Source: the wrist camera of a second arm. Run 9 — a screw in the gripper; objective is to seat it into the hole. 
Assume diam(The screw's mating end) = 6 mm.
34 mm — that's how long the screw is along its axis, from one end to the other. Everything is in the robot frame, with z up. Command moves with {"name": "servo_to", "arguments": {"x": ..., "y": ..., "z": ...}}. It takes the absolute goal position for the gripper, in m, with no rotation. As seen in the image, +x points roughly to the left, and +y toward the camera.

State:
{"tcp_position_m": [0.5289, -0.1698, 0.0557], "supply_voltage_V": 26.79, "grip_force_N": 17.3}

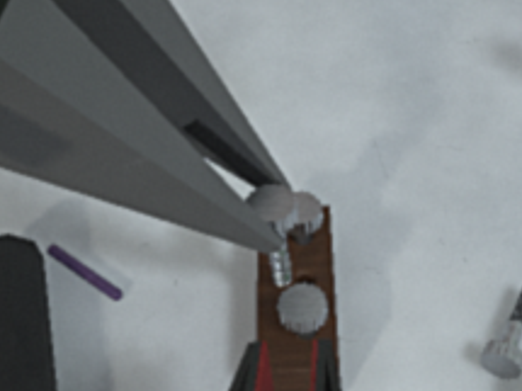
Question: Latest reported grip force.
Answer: 17.3 N

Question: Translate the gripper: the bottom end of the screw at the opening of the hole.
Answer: {"name": "servo_to", "arguments": {"x": 0.5225, "y": -0.1739, "z": 0.0486}}
